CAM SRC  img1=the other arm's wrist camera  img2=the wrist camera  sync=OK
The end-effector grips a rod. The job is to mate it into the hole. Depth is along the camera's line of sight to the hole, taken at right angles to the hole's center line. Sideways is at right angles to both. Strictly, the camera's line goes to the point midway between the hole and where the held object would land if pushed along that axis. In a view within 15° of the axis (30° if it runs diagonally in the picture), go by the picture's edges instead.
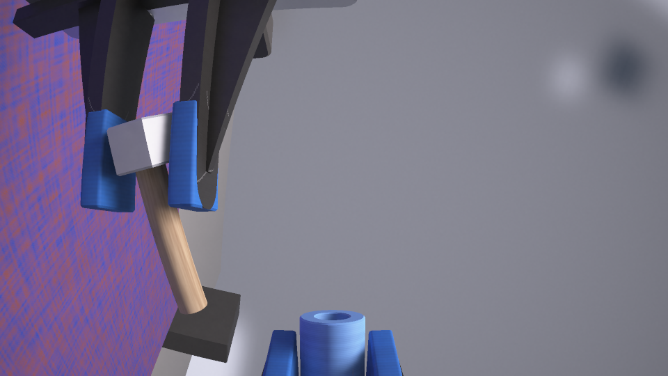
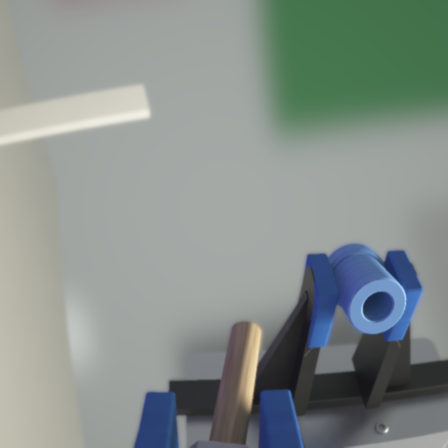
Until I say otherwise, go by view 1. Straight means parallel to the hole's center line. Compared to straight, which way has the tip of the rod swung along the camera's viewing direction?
Away from the camera
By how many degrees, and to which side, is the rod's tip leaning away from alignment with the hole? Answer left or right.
15 degrees, right
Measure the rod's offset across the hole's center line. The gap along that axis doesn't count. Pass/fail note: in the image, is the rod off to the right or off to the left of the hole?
Off to the left
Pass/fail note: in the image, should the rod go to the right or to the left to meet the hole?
To the right
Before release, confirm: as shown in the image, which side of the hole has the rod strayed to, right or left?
Left
